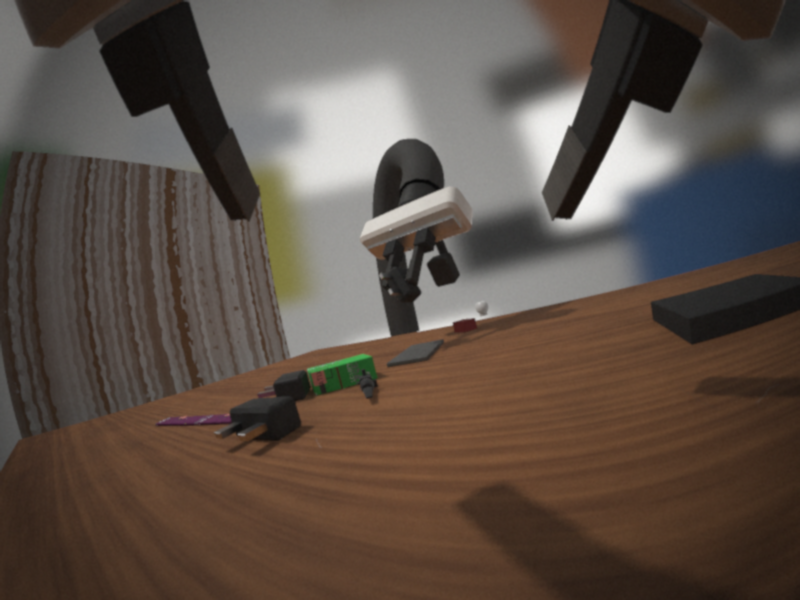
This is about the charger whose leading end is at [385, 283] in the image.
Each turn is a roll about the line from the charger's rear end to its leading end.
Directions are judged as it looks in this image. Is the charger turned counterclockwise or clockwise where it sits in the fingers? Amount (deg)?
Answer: counterclockwise, 27.1°

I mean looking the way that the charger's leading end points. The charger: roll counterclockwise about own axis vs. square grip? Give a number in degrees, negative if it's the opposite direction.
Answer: -27.1
